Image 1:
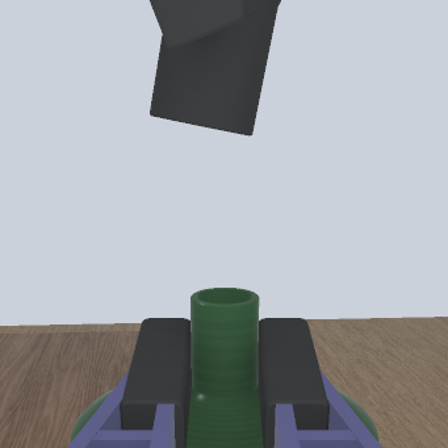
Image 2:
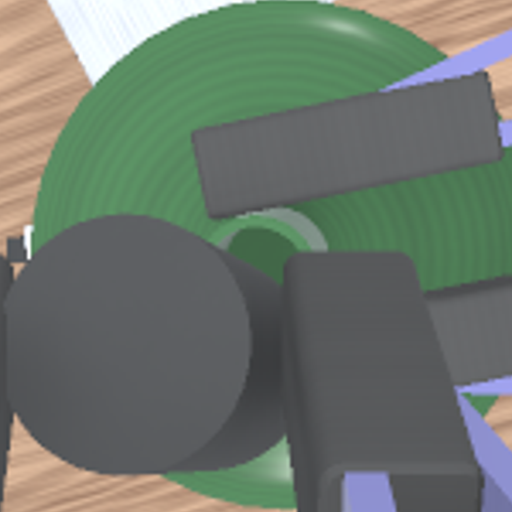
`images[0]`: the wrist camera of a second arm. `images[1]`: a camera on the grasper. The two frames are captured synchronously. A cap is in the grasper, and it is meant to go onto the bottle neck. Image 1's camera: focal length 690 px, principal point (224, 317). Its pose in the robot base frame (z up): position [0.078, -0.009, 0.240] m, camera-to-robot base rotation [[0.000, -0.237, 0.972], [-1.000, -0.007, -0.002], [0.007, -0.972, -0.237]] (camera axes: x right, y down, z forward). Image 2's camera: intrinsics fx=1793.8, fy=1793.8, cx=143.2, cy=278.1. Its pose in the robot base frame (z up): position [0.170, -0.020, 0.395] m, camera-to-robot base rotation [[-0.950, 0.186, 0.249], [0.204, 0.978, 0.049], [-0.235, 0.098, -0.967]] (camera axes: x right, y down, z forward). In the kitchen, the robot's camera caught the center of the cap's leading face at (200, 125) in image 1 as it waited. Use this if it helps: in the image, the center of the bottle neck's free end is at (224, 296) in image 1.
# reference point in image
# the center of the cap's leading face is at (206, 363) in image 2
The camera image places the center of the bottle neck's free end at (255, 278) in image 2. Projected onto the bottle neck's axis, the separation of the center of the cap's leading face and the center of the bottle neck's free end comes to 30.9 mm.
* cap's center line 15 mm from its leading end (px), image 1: (216, 37)
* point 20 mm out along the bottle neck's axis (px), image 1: (224, 189)
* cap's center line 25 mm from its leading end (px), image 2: (137, 347)
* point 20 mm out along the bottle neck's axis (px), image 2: (232, 298)
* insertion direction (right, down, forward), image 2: [0.17, -0.09, 0.98]
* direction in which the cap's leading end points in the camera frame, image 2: [0.24, 0.09, 0.97]
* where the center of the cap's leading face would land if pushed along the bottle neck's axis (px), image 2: (246, 321)
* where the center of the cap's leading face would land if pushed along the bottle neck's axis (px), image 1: (202, 293)

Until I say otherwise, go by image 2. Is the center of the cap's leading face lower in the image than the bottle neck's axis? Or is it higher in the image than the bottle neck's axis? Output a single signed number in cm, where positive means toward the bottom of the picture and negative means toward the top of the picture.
0.5

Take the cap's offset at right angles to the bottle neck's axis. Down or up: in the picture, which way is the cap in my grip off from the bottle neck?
down

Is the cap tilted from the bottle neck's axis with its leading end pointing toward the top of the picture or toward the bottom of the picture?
down

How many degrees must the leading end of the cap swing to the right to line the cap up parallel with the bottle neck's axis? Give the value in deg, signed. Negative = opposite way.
-4

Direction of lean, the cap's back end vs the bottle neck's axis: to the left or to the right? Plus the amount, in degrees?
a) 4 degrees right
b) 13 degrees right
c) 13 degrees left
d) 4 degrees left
d
